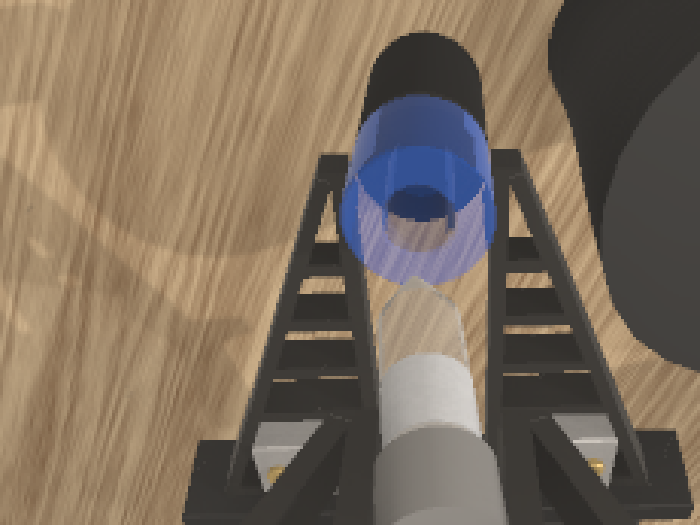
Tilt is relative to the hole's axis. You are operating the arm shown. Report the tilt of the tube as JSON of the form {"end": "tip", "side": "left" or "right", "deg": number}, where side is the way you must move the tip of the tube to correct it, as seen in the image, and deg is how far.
{"end": "tip", "side": "right", "deg": 5}
